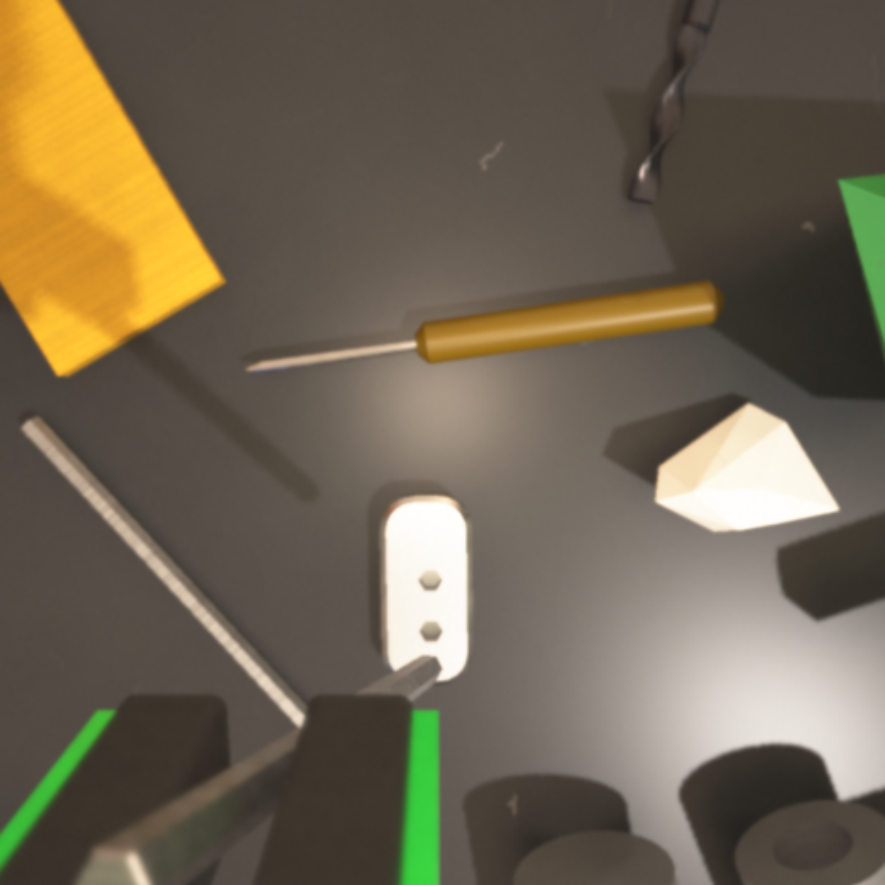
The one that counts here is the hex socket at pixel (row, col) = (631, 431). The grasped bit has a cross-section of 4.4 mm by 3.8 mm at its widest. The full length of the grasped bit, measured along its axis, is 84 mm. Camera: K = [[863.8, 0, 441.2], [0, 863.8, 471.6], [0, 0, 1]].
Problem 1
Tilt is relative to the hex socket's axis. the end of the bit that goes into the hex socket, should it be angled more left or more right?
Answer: left

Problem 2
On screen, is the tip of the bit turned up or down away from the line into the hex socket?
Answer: down

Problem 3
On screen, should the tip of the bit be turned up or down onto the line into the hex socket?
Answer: up

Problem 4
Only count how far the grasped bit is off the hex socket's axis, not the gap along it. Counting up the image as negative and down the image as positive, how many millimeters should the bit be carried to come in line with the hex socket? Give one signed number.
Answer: +4.6 mm
